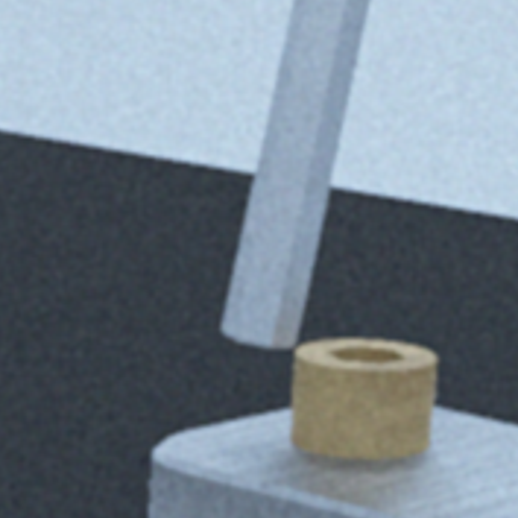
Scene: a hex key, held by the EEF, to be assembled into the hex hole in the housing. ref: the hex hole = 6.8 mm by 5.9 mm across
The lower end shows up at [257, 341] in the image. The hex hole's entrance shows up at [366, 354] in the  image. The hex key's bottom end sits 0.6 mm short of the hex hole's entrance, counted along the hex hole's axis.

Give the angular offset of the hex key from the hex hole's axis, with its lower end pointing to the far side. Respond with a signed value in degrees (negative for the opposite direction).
-6
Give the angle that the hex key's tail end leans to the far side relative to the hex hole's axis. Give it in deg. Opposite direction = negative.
6
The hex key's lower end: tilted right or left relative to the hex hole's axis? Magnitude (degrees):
8° left
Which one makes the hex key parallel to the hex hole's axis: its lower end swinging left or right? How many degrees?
8° right
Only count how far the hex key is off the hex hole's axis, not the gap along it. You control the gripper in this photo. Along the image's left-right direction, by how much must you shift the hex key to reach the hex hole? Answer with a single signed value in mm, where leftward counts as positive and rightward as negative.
-9 mm
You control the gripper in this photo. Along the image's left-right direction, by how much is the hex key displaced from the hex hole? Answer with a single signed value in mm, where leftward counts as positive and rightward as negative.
+9 mm
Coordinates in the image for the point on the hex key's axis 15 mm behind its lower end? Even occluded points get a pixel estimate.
[296, 164]
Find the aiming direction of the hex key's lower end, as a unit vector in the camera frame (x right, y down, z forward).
[-0.21, 0.98, -0.02]
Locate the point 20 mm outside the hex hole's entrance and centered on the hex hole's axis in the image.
[383, 117]
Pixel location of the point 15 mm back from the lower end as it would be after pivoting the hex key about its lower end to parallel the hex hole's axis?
[269, 162]
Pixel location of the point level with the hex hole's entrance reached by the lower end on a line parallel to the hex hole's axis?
[256, 349]
